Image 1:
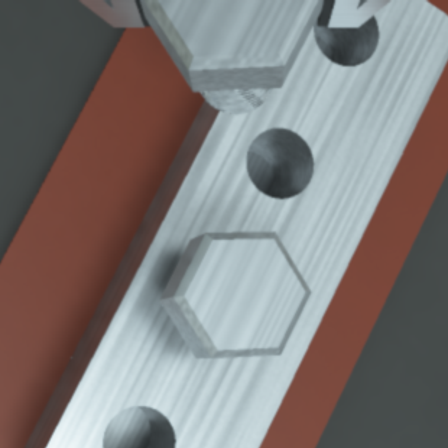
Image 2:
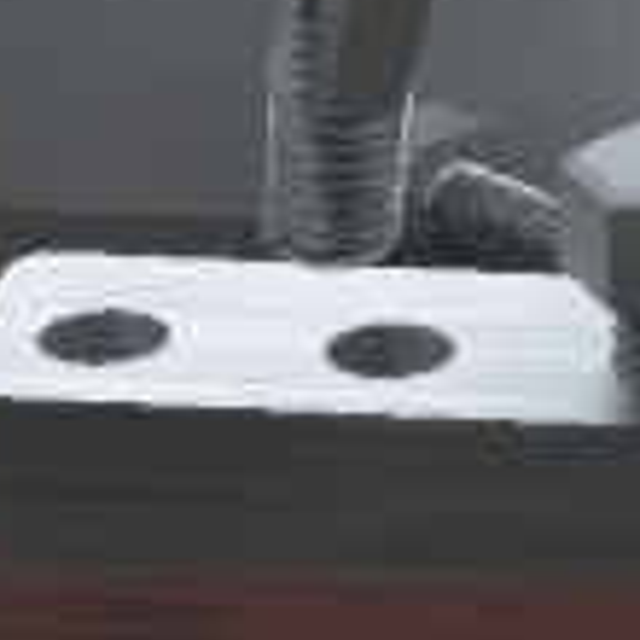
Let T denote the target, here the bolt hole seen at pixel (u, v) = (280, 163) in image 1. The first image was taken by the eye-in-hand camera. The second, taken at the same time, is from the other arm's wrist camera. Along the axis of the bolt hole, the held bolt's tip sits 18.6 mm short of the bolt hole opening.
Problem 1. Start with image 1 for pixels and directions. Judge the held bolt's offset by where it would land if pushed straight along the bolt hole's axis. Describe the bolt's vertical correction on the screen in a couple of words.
Move it down

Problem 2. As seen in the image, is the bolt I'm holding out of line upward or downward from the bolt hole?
upward

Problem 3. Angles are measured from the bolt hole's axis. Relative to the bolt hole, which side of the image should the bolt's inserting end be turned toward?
Left

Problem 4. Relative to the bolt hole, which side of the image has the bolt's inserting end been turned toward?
Right
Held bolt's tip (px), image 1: (235,76)
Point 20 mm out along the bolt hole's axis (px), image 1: (321,141)
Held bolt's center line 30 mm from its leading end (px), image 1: (233,15)
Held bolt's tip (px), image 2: (329,231)
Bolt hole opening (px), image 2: (389,350)
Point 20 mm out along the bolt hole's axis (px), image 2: (387,149)
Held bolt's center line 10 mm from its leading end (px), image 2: (337,138)
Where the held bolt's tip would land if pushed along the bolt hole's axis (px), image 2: (333,425)
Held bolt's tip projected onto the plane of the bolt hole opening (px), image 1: (205,103)
